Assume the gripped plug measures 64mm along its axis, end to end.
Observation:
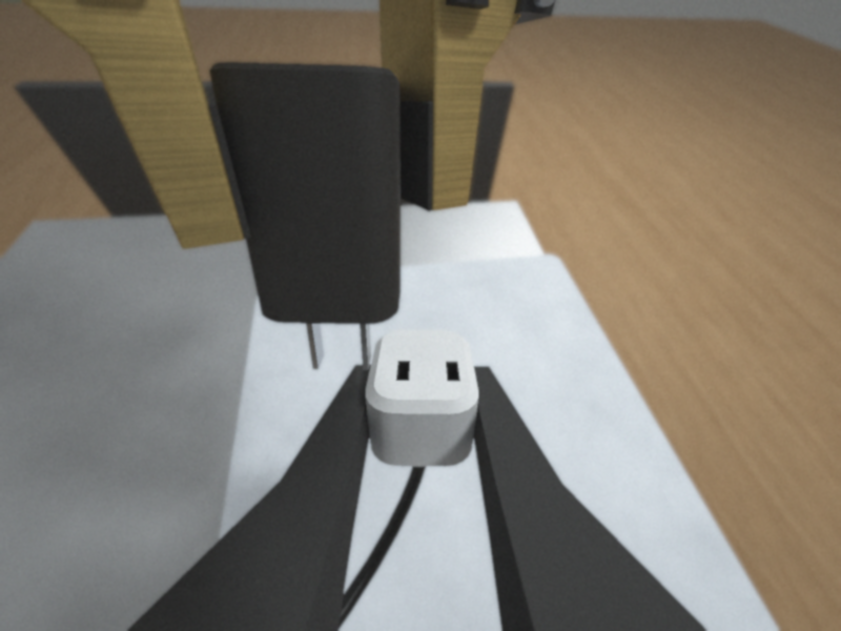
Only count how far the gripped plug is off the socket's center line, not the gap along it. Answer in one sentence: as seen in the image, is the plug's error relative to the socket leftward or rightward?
Its error is leftward.
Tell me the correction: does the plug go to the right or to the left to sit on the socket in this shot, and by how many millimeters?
To the right, 22 millimeters
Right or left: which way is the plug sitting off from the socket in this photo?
left
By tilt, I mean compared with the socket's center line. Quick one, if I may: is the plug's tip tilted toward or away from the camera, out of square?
Toward
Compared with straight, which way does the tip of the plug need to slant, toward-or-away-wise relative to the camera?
Away from the camera
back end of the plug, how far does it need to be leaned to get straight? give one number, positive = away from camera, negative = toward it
-1.6°
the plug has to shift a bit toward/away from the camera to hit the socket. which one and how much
toward, 5 mm
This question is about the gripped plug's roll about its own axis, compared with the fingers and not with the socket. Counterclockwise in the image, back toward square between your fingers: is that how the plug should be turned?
Yes
